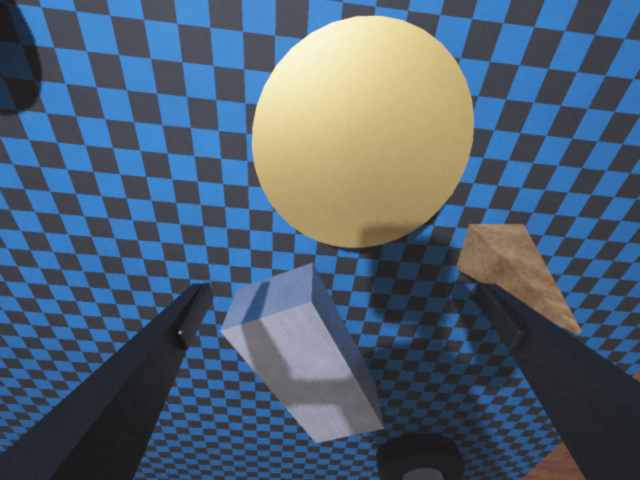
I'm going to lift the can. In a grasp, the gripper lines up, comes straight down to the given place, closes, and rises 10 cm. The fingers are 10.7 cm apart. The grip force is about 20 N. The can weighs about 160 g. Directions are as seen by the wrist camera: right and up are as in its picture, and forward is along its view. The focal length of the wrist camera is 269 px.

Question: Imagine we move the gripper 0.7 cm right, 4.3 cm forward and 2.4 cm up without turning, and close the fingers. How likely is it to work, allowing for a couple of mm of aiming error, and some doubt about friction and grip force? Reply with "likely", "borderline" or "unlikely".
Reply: unlikely

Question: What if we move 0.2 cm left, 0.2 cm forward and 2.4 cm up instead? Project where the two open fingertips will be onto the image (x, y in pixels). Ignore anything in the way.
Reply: (209, 231) and (466, 231)

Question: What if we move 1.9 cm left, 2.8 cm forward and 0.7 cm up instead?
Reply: (195, 265) and (405, 265)

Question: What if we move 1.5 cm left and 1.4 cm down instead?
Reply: (174, 324) and (436, 324)

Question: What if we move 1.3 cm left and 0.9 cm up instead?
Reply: (179, 269) and (442, 268)
